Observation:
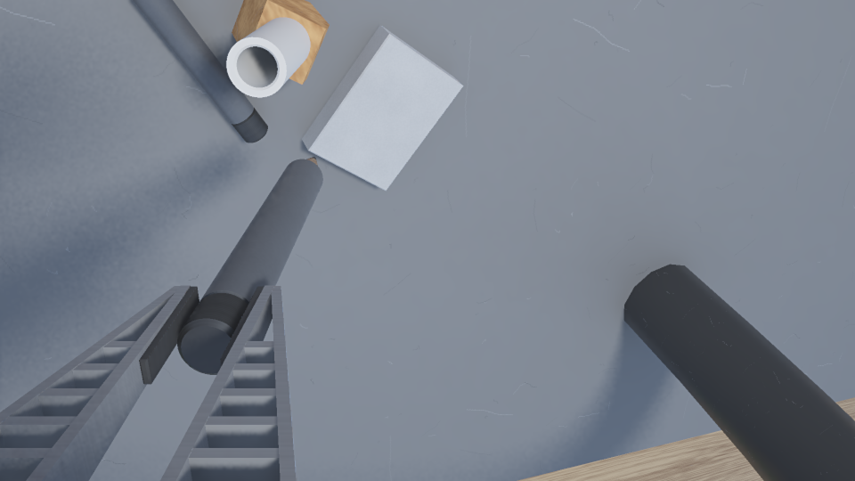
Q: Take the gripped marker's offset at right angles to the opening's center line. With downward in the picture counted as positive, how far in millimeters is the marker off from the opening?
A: +30 mm
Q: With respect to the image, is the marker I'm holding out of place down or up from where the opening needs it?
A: down
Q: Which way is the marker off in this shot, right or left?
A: It's off to the right.
